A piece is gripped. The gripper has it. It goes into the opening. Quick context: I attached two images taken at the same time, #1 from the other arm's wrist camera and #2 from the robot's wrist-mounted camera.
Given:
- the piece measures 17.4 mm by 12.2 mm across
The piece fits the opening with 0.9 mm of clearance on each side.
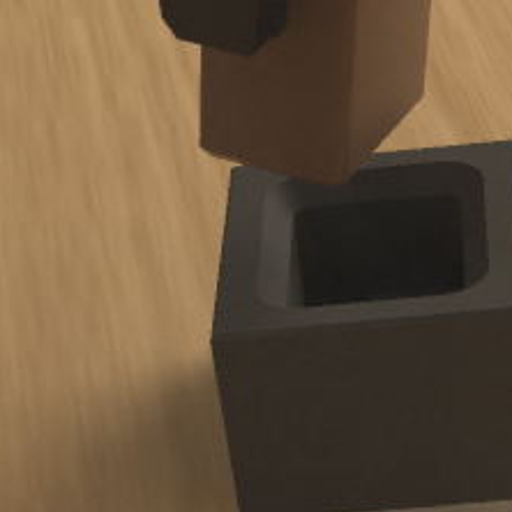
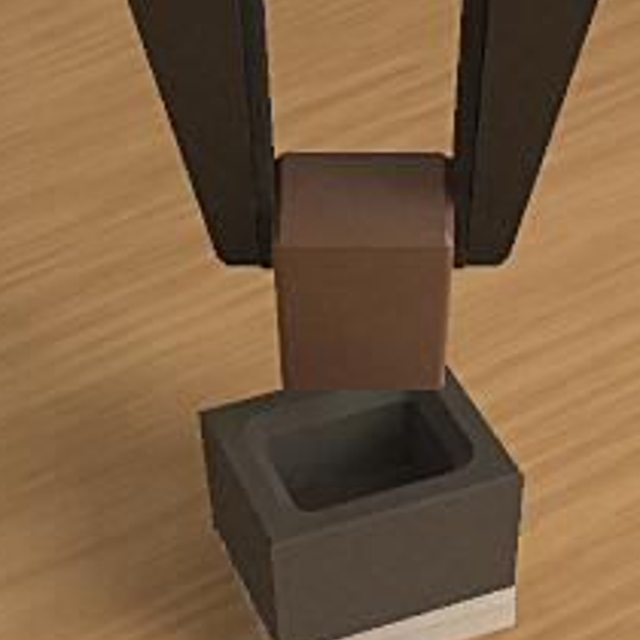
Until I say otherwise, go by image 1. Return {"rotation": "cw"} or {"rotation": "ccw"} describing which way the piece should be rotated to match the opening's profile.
{"rotation": "ccw"}
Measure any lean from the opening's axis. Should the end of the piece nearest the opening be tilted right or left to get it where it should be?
right
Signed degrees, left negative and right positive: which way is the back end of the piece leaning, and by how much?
+10°
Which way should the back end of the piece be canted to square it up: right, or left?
It should be canted left.
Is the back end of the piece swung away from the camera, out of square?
No
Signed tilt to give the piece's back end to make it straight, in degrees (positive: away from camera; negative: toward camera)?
+4°
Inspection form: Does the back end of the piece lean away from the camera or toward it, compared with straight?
The back end leans 4° toward the camera.
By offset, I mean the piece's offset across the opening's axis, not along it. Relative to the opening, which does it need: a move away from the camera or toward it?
toward
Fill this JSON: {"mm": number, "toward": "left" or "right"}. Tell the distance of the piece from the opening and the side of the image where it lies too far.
{"mm": 3.6, "toward": "left"}
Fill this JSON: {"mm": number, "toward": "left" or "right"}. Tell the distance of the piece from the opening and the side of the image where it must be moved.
{"mm": 3.6, "toward": "right"}
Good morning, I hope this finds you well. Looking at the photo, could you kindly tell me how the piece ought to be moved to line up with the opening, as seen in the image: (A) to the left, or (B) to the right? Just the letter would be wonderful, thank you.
B
